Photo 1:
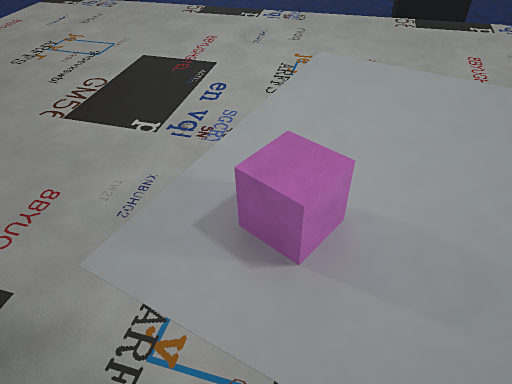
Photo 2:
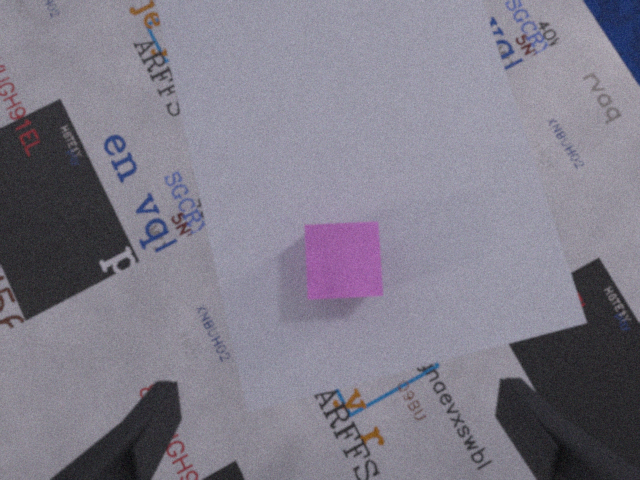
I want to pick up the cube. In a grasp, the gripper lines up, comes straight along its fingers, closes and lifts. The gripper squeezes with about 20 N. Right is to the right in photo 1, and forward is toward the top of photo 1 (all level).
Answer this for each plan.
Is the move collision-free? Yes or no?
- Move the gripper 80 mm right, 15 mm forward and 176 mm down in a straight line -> No
